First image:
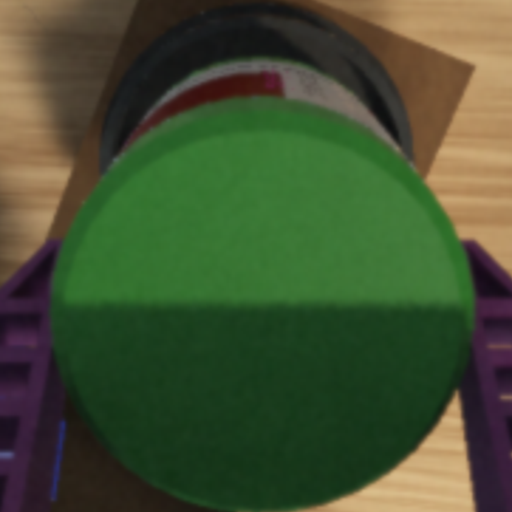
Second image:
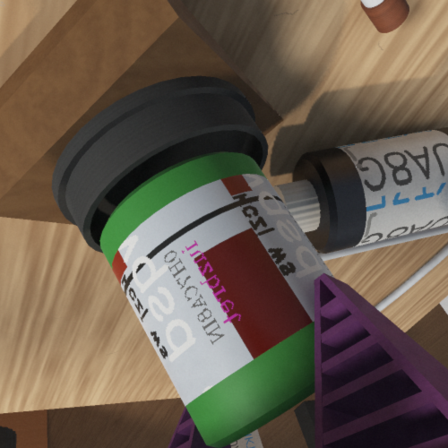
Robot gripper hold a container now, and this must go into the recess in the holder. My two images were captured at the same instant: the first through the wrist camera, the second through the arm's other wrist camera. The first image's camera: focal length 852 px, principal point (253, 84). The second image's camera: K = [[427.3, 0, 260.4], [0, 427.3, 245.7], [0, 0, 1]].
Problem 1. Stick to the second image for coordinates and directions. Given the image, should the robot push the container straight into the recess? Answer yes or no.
Yes. It's lined up and straight, so push it straight in.
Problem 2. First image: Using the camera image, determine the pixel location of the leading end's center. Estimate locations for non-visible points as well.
(259, 188)
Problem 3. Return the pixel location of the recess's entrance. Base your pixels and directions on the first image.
(256, 174)
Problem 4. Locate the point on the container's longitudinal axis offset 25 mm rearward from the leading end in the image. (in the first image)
(260, 230)
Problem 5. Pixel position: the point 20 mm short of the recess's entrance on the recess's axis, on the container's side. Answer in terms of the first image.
(257, 203)
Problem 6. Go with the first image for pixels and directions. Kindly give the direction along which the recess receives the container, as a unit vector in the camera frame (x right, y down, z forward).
[0.00, -0.14, 0.99]
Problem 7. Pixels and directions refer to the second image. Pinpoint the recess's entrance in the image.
(183, 197)
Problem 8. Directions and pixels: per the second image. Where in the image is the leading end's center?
(180, 205)
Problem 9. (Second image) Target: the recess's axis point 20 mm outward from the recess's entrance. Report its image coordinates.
(216, 252)
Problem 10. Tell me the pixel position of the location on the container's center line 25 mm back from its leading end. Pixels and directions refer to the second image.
(224, 277)
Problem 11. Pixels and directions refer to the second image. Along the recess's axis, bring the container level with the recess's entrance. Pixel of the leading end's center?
(176, 198)
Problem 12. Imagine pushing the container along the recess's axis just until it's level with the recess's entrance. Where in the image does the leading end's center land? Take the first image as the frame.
(259, 185)
